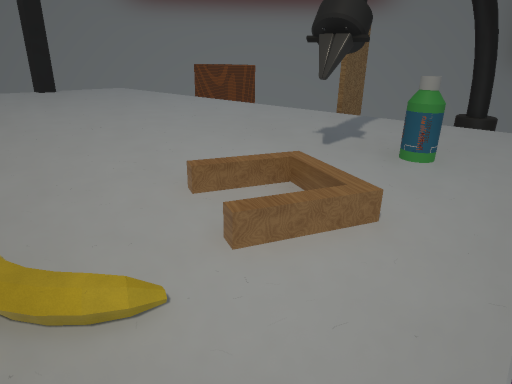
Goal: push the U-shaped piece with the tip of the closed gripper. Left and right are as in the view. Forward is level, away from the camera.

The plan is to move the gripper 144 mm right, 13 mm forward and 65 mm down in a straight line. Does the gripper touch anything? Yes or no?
Yes
